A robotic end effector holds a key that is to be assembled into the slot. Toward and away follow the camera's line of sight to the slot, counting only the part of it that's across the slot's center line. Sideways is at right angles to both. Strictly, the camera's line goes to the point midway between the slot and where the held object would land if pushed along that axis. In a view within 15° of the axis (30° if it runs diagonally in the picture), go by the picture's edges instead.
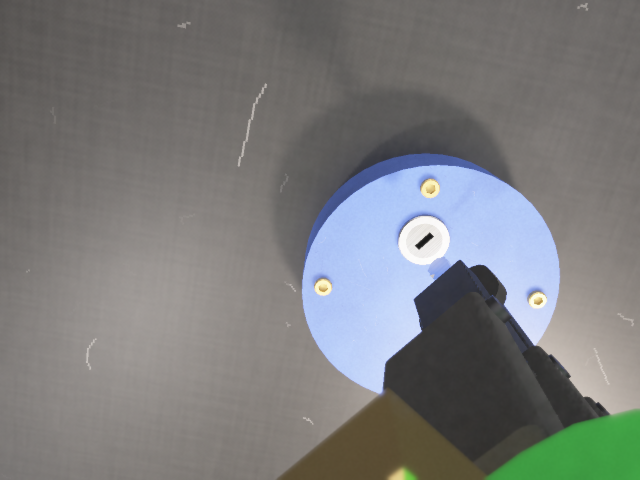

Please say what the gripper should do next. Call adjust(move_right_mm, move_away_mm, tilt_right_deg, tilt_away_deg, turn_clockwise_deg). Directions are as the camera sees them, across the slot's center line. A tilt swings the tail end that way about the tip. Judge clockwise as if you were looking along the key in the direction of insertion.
adjust(0.0, 0.0, 0, 0, 0)

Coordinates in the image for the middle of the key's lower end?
[436, 262]

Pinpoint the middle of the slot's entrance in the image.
[424, 241]

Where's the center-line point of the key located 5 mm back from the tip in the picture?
[439, 268]

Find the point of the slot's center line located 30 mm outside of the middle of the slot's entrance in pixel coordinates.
[441, 273]

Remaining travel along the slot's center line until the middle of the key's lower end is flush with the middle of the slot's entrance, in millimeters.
21.1 mm

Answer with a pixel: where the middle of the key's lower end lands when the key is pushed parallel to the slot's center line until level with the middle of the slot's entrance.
[424, 241]
